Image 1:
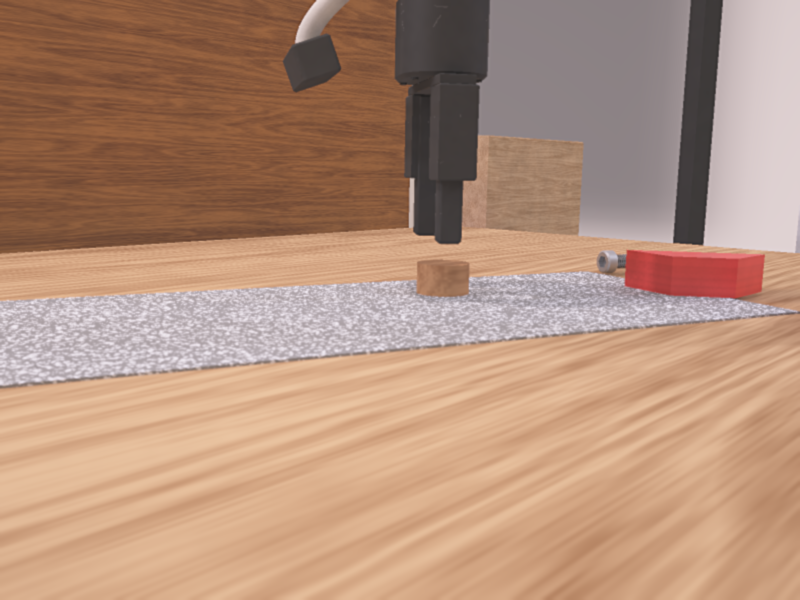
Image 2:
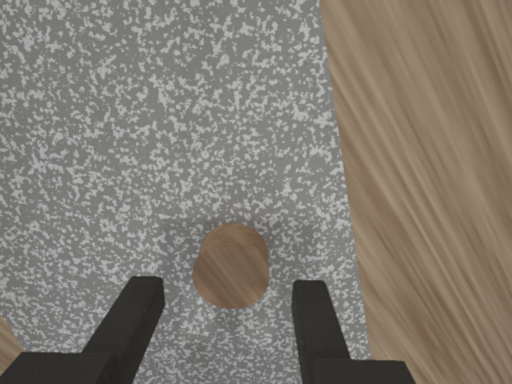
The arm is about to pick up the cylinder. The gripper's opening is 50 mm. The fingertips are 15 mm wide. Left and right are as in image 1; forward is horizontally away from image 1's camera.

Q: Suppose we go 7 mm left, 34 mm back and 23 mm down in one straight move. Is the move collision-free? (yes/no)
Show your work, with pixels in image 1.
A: Path of the gripper's tip: (435, 239) to (425, 280)
Height above the table: 36 mm to 13 mm
After 30 mm, a finger hits the cylinder at (427, 262).
Answer: no
